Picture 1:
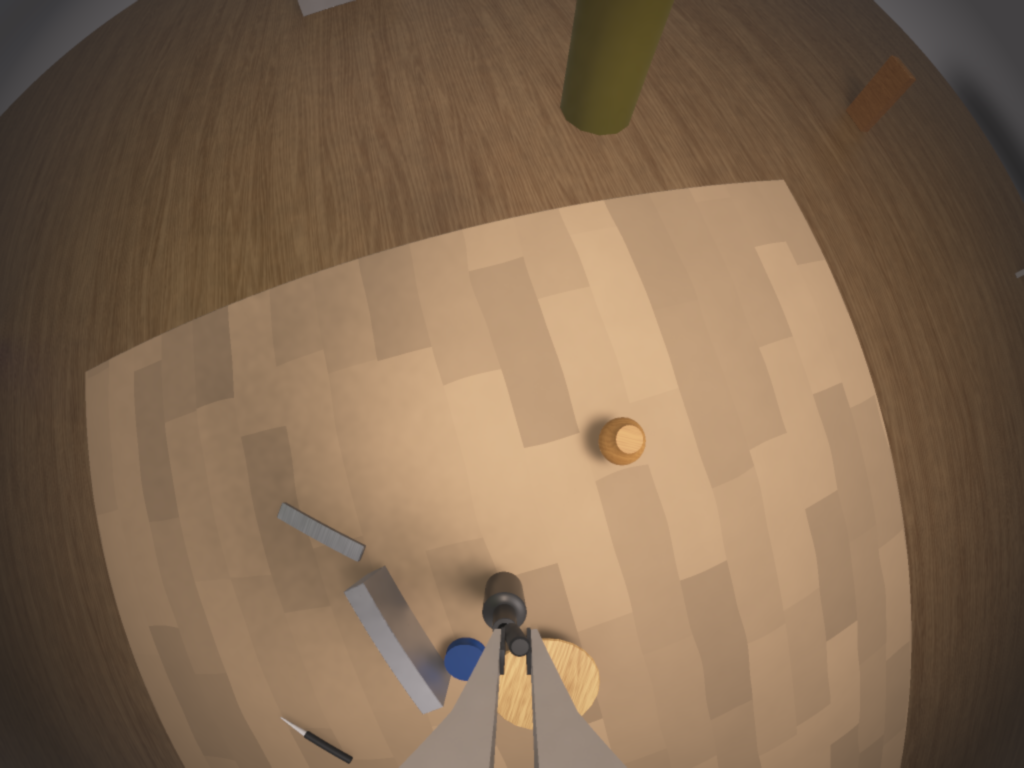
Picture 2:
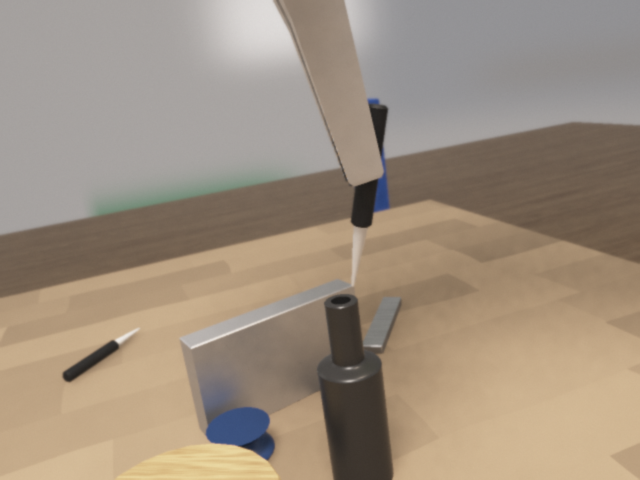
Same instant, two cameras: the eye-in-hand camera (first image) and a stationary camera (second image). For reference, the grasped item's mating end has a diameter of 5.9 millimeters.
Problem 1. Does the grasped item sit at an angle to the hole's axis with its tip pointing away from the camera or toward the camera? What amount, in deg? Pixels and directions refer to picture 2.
away, 2°
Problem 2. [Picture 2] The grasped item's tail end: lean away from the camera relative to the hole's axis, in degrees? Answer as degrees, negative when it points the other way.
-2
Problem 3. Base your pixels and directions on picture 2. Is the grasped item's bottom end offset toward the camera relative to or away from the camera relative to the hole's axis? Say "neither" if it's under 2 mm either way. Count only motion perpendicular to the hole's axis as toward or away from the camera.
neither
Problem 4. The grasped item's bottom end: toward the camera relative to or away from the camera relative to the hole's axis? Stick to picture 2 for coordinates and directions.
toward
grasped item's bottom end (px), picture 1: (508, 624)
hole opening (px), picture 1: (504, 629)
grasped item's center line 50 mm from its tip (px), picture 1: (515, 638)
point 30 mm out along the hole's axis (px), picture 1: (505, 649)
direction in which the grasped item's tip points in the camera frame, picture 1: [-0.08, 0.43, 0.90]
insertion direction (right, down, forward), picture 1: [-0.03, 0.21, 0.98]
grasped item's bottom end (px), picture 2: (352, 285)
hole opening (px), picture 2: (340, 300)
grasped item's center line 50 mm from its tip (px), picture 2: (368, 167)
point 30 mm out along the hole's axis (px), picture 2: (332, 232)
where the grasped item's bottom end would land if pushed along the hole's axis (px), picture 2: (354, 299)
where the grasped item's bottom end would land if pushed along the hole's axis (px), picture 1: (508, 620)
